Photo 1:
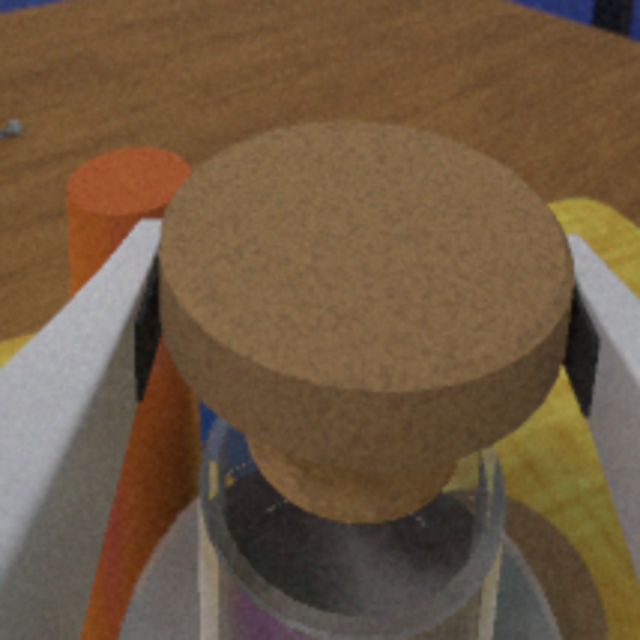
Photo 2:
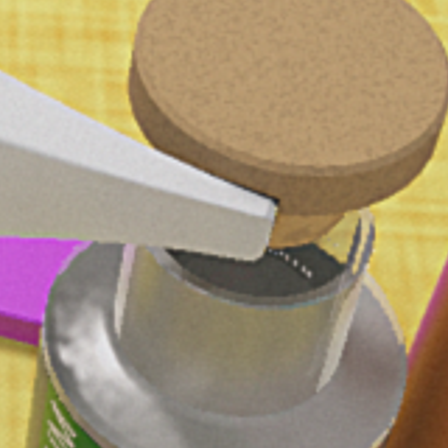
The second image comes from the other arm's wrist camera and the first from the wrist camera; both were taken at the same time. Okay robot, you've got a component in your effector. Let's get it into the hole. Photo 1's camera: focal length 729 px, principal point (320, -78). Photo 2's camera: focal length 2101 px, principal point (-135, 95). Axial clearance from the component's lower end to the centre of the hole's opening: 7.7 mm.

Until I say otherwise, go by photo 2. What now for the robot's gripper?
It's lined up and straight, so push it straight in.

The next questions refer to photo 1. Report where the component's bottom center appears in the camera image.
(353, 412)

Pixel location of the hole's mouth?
(351, 462)

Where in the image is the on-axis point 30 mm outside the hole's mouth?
(361, 255)

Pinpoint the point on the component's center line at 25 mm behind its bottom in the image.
(363, 234)

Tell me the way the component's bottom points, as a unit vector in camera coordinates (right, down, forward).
[-0.03, 0.98, 0.22]

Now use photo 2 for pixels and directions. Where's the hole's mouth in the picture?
(254, 214)

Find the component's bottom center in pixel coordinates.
(262, 181)

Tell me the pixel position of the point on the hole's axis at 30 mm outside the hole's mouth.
(286, 79)

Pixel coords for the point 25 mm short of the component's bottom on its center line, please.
(290, 67)

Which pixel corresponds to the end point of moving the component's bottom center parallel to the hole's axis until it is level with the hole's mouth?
(254, 214)

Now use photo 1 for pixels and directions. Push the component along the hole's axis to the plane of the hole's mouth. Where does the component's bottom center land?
(350, 462)

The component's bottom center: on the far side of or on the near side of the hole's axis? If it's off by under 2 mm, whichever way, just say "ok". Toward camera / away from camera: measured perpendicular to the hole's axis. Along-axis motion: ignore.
ok
